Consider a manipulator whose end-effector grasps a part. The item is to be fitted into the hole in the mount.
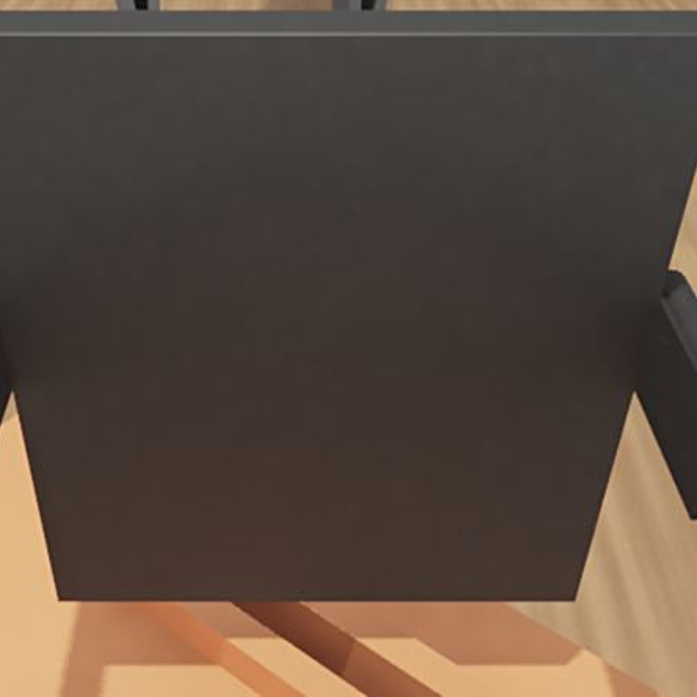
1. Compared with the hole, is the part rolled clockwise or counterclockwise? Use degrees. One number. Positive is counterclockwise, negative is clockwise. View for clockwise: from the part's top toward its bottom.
37.9

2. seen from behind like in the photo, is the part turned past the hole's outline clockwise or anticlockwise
anticlockwise

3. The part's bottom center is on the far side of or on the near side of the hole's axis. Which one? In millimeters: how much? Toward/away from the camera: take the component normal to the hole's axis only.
far side, 1.4 mm

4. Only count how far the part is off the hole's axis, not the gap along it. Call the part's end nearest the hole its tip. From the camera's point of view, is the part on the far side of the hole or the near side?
The far side

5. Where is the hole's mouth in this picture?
(318,637)

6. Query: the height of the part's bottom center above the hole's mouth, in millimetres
9.2 mm

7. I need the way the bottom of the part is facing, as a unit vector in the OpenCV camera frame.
[0.00, 0.81, 0.58]

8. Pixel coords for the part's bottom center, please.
(315,584)

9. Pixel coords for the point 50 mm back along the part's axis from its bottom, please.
(325,265)

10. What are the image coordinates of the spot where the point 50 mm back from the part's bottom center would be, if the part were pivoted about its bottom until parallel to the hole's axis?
(325,265)

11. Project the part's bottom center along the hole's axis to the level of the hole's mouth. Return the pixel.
(314,627)

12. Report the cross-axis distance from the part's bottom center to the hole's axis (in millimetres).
1.5 mm
